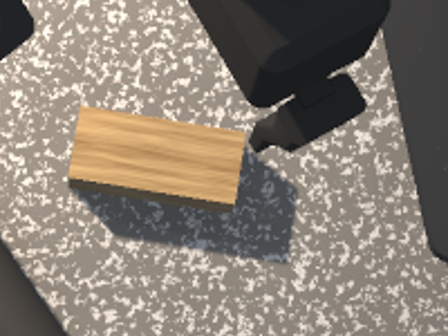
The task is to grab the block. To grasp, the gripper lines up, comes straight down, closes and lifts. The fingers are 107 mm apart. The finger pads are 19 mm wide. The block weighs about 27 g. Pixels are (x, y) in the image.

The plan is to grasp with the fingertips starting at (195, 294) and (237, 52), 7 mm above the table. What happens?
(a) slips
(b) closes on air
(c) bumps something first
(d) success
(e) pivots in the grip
d
